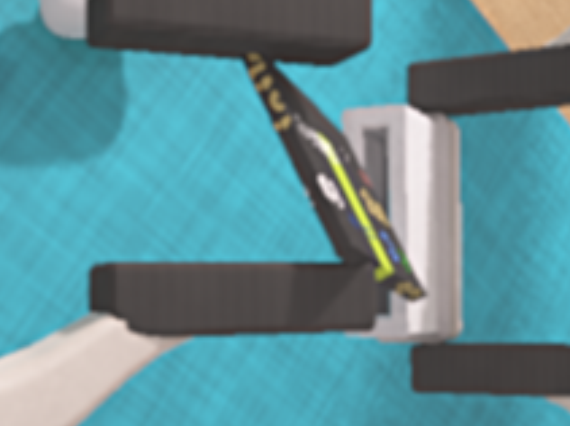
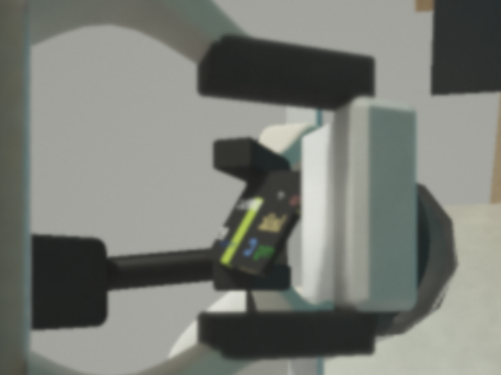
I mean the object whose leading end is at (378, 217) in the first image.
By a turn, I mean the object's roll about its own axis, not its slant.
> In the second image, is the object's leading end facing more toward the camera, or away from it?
Toward
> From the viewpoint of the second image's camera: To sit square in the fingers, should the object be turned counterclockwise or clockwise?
Counterclockwise
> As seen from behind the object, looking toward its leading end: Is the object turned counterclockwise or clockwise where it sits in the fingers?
Counterclockwise
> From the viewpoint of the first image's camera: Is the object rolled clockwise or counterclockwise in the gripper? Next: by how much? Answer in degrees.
27.8 degrees counterclockwise
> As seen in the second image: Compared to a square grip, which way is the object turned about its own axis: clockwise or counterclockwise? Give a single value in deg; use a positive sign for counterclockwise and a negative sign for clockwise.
-27.8
